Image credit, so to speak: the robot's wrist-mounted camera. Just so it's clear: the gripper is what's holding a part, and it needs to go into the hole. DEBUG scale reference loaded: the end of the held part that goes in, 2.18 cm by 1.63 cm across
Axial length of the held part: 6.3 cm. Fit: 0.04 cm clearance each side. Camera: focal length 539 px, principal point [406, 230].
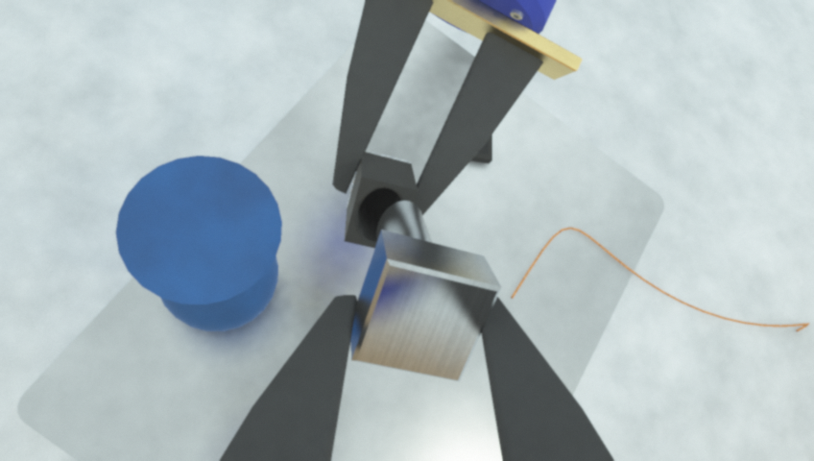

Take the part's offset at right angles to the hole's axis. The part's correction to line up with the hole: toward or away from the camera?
Toward
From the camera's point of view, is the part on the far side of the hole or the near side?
The far side
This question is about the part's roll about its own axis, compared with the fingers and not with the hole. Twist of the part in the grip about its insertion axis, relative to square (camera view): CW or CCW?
CW
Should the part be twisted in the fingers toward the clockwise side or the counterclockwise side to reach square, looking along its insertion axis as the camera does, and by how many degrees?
the counterclockwise side, 19 degrees
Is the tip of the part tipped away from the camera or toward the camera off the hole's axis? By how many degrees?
away, 1°
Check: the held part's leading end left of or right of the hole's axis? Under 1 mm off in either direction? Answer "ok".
right
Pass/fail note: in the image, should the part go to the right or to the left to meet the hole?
To the left
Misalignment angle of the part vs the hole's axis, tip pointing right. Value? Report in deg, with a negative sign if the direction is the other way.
-3
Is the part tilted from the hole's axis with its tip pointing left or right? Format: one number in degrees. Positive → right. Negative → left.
-3
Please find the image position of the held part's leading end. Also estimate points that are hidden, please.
[399, 227]
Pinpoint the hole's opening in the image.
[380, 216]
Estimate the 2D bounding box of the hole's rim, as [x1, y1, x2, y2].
[357, 188, 403, 242]
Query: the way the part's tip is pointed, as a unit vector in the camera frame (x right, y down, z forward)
[-0.12, -0.40, 0.91]
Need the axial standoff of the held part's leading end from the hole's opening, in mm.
9.1 mm
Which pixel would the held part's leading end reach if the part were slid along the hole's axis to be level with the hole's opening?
[398, 217]
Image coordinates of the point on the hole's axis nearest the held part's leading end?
[381, 226]
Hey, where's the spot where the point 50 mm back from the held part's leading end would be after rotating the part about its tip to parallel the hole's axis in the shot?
[410, 303]
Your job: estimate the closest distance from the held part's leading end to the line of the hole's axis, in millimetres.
6.8 mm
